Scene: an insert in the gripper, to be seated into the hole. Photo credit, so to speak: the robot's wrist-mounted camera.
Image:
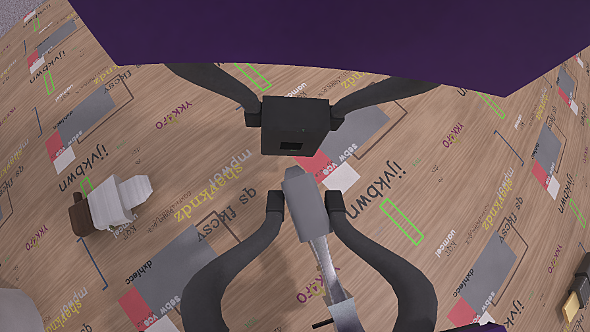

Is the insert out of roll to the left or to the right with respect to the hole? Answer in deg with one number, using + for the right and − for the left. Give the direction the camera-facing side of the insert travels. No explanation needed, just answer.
-6
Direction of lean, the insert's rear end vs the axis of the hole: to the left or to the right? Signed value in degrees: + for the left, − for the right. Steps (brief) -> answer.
Tip at x=291, y=168
50 mm back along its center line: x=327, y=269
If it were straight, that would be at x=291, y=276
The difference has a component of 36.3 px to the right
At about 2.23 px/mm, that's 36.3 / 2.23 = 16.3 mm
Its rear end leans asin(16.3 / 50) = 19° that way, so its tip points to the left
Final answer: -19
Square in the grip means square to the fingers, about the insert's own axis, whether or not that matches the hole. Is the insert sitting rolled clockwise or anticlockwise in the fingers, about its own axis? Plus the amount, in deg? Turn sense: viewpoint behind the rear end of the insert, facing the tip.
0°
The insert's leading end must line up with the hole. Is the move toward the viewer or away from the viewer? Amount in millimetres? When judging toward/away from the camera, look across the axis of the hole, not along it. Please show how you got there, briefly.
Tip at x=291, y=168, hole at x=291, y=146
Gap along the axis ≈ 12.2 mm
Pushed straight in, it lands at x=291, y=143
Its miss has a component of 2.7 px toward the viewer
Scale that way ≈ 0.68 px/mm
Offset = 2.7 / 0.68 = 4.0 mm
Final answer: away, 4.0 mm
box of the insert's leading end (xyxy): [285, 164, 297, 171]
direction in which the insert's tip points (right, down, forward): [-0.32, -0.92, 0.23]
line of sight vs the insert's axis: 78°
